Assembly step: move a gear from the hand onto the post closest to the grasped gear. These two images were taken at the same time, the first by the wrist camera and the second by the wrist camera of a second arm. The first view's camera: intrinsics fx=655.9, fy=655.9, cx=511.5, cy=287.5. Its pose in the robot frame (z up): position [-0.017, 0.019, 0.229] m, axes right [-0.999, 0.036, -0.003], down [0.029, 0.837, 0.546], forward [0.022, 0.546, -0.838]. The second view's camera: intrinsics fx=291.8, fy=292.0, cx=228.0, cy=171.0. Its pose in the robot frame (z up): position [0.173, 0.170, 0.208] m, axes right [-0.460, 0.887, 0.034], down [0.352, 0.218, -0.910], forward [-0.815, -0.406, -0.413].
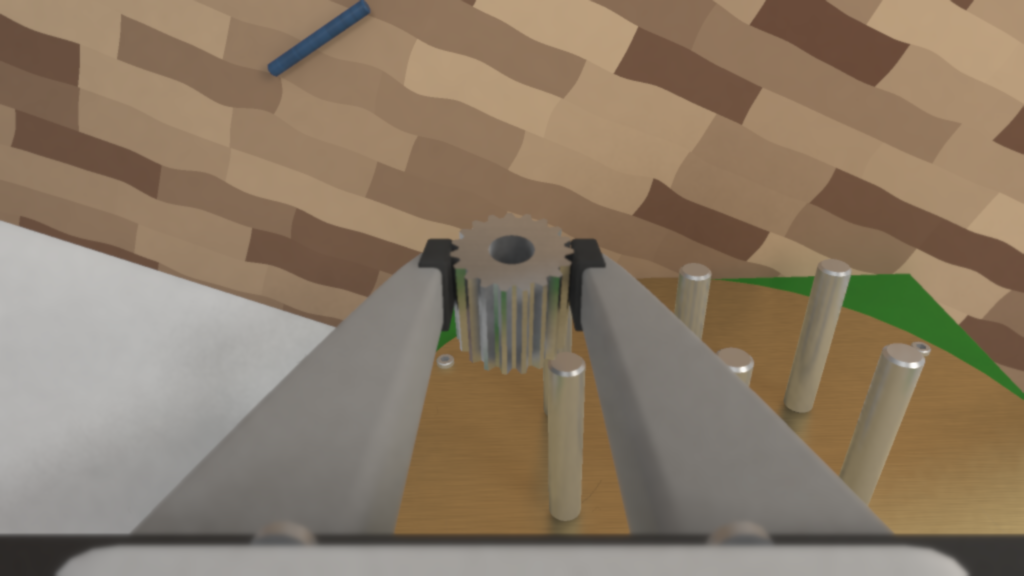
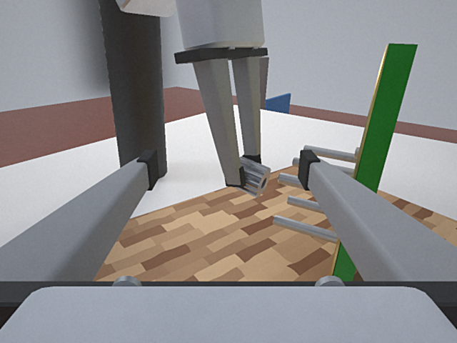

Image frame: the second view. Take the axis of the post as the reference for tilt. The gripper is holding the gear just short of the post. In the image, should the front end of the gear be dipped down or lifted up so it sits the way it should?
up
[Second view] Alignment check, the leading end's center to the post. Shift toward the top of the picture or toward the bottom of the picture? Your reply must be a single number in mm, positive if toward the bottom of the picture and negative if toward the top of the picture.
-7
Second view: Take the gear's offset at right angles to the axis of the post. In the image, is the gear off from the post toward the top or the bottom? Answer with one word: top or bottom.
bottom
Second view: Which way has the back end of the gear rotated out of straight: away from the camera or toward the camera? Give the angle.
Toward the camera, 2°
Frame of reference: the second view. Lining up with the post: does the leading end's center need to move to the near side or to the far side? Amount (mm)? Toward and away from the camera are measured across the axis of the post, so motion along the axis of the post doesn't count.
10 mm to the far side
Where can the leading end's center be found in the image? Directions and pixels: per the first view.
[511, 332]
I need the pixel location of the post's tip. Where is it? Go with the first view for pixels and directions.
[566, 361]
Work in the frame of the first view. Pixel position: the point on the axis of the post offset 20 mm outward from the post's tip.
[567, 288]
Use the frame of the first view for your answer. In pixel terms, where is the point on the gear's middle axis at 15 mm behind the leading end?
[511, 282]
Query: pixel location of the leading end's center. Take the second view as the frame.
[263, 183]
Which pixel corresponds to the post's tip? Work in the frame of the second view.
[279, 177]
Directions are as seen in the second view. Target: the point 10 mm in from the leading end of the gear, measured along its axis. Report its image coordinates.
[252, 177]
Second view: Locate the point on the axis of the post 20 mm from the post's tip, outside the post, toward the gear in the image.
[255, 172]
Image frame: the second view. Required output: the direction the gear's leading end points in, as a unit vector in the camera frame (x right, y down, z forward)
[0.85, 0.38, -0.36]
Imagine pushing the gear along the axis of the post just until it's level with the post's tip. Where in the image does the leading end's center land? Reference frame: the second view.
[273, 185]
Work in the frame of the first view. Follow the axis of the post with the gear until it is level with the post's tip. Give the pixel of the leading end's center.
[513, 359]
